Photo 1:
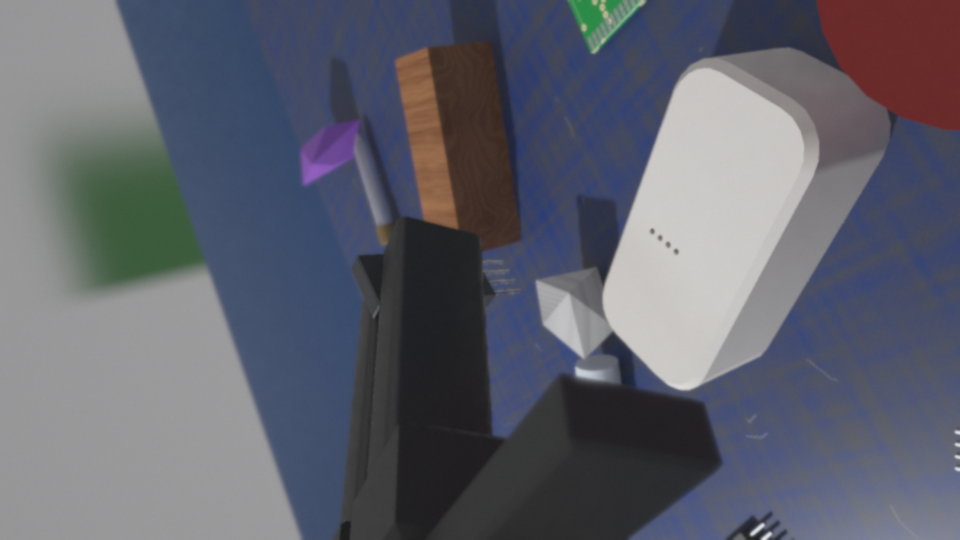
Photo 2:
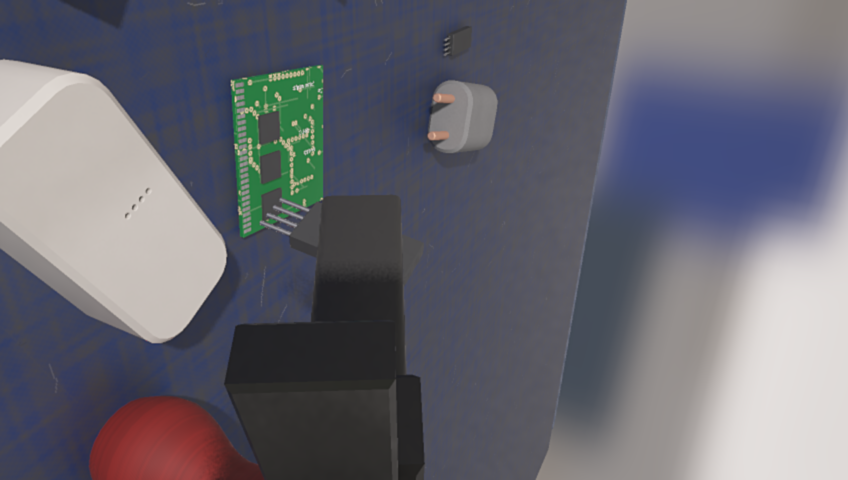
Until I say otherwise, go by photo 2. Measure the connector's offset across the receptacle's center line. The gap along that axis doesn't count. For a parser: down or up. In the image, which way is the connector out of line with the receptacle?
up
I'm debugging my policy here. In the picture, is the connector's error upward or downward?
Upward
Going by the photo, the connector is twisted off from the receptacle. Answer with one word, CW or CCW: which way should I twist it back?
CCW
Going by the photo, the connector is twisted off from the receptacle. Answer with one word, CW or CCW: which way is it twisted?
CW
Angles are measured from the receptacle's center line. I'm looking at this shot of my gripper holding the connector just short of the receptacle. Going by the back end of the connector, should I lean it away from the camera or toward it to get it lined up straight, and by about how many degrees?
Toward the camera, 12°
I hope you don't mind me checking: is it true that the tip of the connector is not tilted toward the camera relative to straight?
No
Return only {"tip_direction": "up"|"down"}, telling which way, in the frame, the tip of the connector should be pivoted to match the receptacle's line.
{"tip_direction": "down"}
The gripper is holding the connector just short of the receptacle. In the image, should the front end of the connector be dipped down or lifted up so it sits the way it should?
down
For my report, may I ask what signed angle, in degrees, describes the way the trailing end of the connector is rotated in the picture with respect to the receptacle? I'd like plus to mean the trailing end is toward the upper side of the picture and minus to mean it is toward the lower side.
-5°
